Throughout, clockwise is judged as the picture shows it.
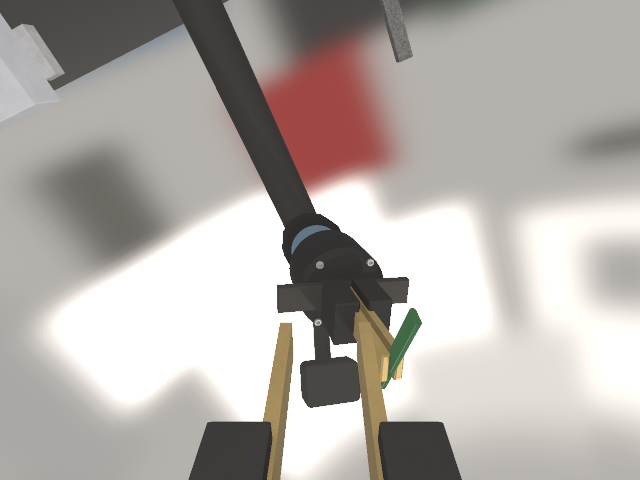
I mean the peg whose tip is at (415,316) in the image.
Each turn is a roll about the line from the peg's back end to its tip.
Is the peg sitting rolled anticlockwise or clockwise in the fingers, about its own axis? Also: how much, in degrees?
0 degrees
